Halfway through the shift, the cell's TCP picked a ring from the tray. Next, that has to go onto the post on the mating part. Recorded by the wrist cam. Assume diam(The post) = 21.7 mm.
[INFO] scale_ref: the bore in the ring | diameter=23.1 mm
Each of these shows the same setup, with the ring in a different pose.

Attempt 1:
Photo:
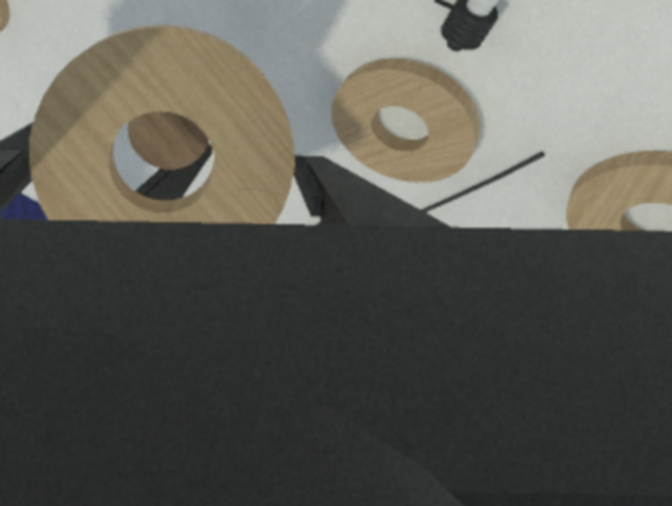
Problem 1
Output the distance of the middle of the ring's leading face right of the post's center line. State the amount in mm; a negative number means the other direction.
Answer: 0

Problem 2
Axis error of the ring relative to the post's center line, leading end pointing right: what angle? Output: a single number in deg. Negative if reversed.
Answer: 0.0

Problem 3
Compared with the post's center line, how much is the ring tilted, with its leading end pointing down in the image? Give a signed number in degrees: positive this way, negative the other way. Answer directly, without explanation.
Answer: 0.0
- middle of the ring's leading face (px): (163, 153)

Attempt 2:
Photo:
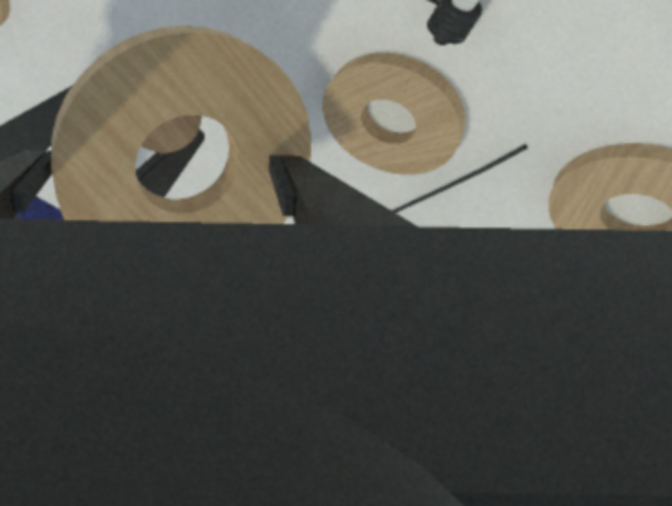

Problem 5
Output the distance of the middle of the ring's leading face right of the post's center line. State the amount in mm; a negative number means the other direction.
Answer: 6

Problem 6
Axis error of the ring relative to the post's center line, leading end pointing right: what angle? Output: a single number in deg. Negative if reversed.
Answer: -14.5

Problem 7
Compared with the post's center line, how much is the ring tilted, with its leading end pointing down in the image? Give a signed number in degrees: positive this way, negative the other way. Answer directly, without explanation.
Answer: -5.6
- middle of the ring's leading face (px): (180, 152)

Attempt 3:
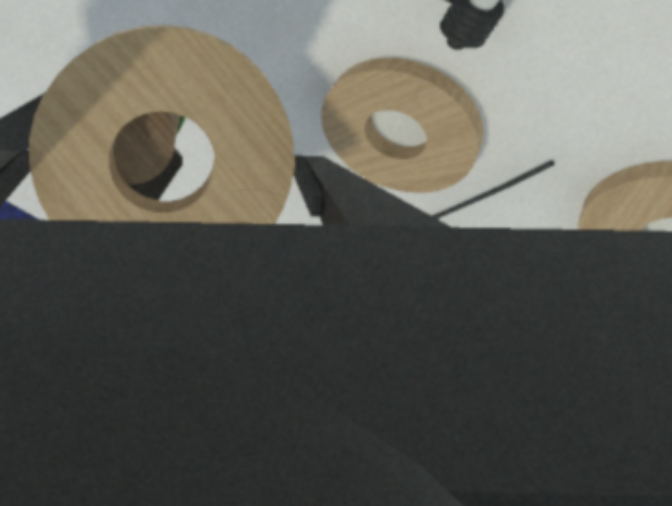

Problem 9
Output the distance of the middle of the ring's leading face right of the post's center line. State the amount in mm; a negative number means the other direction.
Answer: 9

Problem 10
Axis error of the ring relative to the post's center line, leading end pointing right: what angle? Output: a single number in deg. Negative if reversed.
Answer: 0.0

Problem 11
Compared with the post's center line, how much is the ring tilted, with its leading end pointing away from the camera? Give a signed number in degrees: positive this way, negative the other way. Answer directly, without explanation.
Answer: 0.0
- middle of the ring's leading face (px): (163, 153)

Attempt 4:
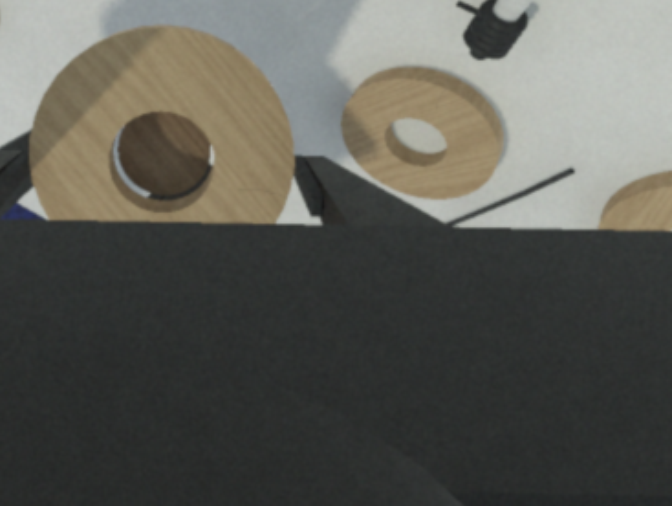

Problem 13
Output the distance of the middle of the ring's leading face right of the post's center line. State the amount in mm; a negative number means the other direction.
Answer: 0

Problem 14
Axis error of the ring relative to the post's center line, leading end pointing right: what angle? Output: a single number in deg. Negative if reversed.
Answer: 0.3

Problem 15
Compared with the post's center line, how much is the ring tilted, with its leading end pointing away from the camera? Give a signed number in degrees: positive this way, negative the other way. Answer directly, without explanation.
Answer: 0.0
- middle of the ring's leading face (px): (164, 153)

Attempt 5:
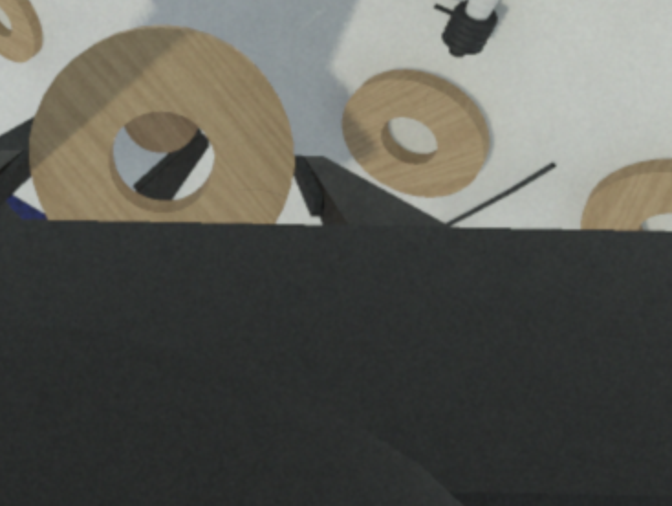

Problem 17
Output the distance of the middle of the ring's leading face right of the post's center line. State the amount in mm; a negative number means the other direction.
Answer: 5

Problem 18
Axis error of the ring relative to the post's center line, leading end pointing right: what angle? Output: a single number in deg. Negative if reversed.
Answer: -4.5

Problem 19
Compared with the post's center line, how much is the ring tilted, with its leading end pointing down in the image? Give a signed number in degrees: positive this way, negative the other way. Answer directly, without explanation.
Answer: -4.9
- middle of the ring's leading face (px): (163, 153)

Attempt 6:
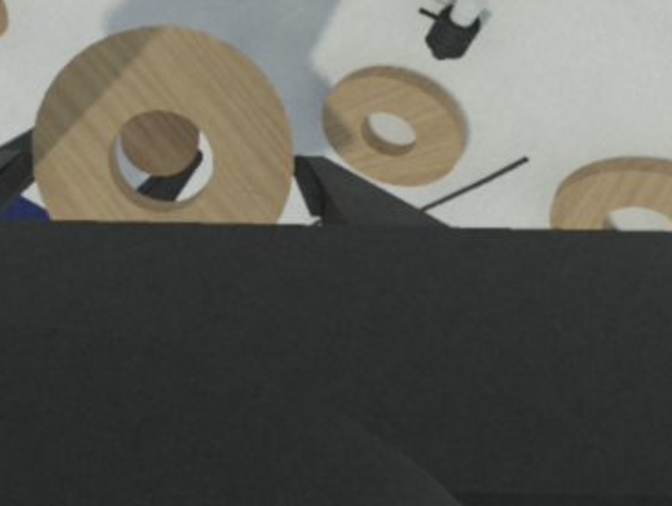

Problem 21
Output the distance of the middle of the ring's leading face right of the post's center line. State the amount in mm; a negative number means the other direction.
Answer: 3

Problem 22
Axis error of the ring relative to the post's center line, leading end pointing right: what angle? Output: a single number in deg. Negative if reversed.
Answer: 6.1

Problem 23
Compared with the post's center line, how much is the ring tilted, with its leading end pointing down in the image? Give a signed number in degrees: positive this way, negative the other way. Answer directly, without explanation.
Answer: 1.9
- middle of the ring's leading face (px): (165, 153)

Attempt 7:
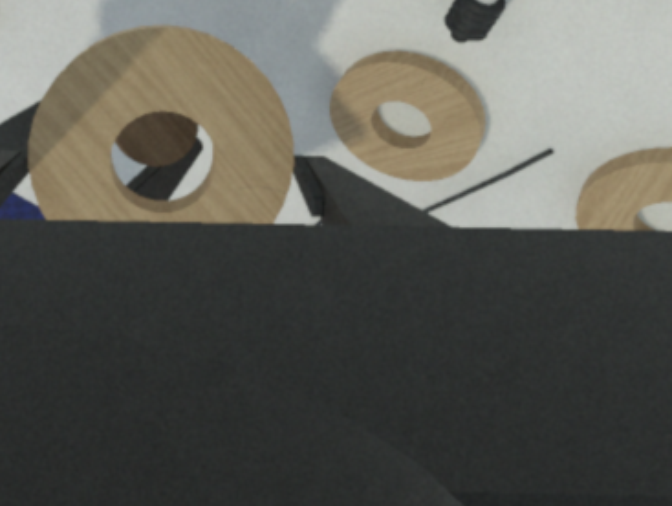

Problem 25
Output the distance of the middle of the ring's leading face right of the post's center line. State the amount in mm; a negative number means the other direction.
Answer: 3

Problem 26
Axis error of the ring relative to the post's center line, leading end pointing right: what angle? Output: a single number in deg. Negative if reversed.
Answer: -4.6

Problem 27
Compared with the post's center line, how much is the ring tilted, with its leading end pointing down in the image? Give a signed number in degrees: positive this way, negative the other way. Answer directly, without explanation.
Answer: 0.2
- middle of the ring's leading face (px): (162, 153)
